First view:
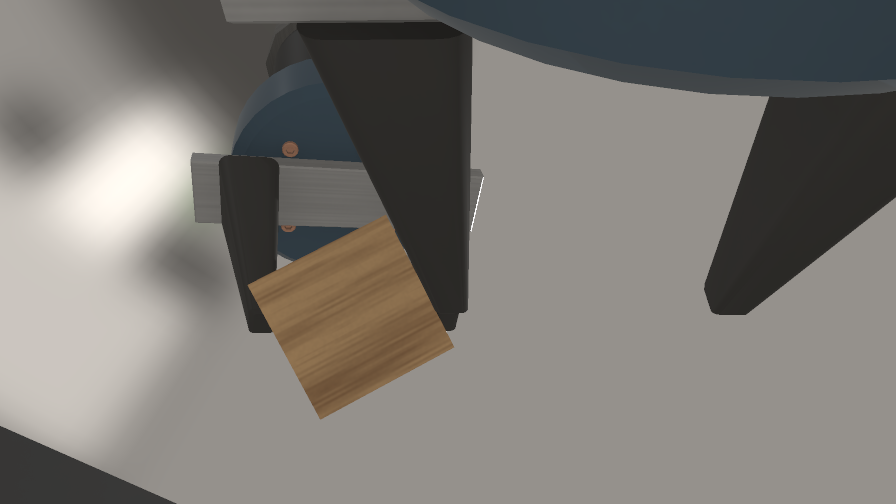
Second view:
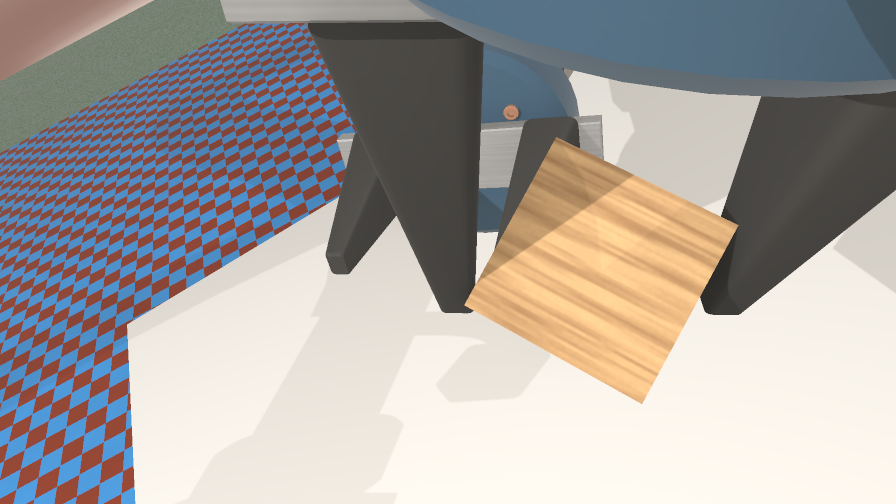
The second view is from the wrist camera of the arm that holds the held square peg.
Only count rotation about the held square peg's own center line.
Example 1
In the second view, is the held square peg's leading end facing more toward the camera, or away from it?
away

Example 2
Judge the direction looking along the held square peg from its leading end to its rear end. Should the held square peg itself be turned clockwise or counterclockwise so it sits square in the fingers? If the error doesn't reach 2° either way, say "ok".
clockwise
